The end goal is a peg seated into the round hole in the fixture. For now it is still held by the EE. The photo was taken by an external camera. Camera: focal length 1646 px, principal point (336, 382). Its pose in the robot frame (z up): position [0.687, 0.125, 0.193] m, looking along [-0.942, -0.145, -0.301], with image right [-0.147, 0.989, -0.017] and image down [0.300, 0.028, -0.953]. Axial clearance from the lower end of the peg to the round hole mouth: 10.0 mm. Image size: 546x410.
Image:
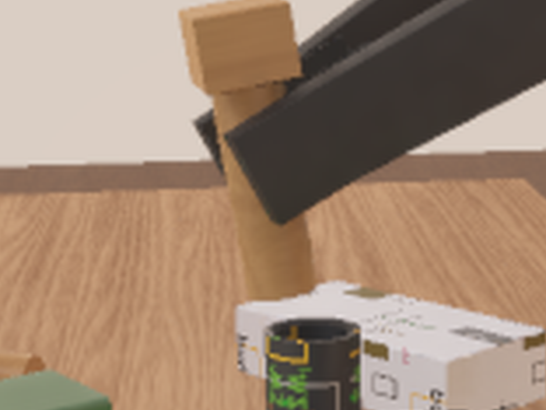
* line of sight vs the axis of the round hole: 74 degrees
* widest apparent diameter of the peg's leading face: 71 px
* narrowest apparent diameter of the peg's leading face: 20 px
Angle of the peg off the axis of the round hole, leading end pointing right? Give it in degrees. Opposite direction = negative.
+8
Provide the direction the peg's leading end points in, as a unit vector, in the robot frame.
[-0.07, 0.13, -0.99]
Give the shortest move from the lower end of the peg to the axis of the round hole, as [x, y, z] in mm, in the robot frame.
[-3.2, 6.0, 0.0]
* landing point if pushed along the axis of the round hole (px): (284, 332)
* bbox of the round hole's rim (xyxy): [275, 319, 348, 339]
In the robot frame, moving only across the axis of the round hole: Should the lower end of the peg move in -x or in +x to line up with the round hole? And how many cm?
Unclear from this view: probably between 0.8 cm -x and 0.3 cm +x. I'd look again from closer, or from another side.
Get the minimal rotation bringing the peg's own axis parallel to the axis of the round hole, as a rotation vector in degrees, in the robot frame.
[-8, -4, 0]
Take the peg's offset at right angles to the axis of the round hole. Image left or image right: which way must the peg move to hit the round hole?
Image right
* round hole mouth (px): (312, 329)
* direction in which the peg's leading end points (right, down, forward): [0.16, 0.93, 0.34]
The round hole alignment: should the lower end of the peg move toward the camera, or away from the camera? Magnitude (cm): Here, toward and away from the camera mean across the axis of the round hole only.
Hard to tell from this view: somewhere between 0.2 cm toward and 1.1 cm away. A closer look or another angle would help.
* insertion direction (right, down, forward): [0.02, 0.95, 0.30]
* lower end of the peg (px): (283, 289)
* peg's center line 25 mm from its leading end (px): (264, 182)
